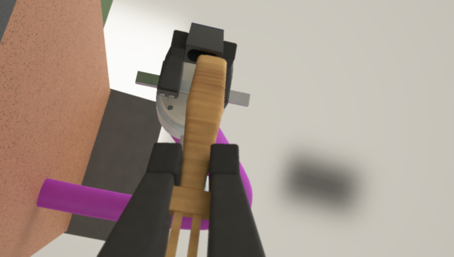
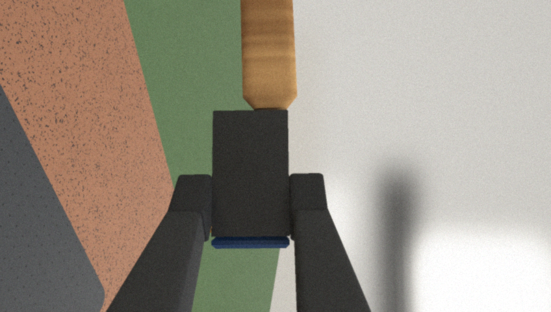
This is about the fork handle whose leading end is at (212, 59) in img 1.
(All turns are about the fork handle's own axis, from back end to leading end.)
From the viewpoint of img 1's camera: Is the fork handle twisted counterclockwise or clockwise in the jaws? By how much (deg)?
10° clockwise
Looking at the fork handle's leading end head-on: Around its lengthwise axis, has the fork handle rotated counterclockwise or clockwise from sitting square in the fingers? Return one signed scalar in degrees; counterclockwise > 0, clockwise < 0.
10
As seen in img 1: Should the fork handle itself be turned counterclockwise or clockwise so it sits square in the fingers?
counterclockwise
